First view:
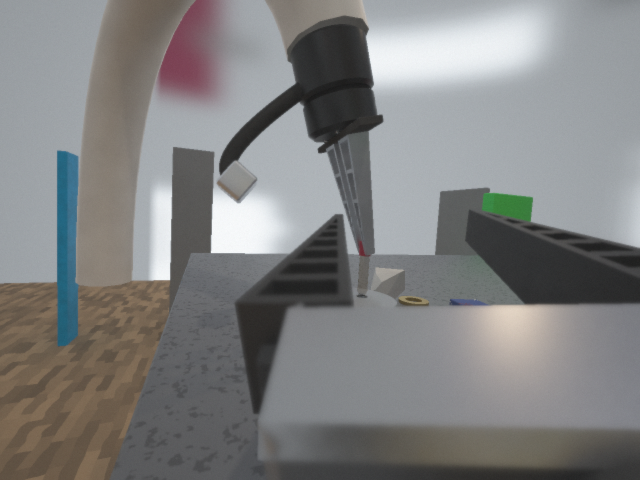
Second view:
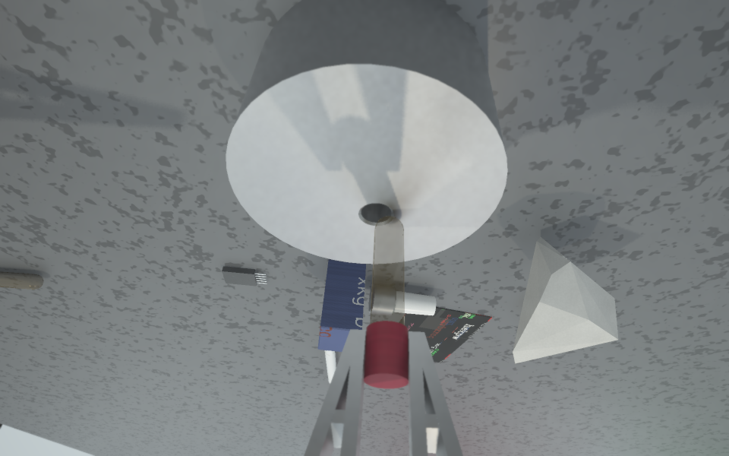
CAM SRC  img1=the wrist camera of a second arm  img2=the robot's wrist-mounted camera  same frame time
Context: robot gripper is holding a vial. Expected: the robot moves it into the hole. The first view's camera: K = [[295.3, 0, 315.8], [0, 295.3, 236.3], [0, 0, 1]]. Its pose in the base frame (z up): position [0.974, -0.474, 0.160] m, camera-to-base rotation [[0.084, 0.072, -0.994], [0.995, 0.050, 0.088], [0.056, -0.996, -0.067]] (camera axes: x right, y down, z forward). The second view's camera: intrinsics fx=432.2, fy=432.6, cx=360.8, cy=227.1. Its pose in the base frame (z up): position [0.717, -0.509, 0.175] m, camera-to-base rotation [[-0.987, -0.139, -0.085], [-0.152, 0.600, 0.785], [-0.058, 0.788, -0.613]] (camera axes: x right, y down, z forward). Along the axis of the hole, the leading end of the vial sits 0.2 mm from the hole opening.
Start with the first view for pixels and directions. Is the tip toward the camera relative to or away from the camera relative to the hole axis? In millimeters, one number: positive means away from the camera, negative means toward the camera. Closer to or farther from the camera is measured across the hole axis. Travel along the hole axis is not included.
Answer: 4.8
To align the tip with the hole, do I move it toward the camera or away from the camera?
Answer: toward
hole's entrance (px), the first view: (362, 296)
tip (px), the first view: (362, 294)
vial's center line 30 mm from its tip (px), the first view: (364, 264)
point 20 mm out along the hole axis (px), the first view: (363, 275)
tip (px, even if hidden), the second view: (389, 219)
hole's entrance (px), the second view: (376, 214)
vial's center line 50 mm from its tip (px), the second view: (386, 372)
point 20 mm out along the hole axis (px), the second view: (373, 267)
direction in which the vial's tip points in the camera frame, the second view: [0.06, -0.79, 0.61]
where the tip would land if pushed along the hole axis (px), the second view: (389, 219)
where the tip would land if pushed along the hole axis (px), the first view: (362, 295)
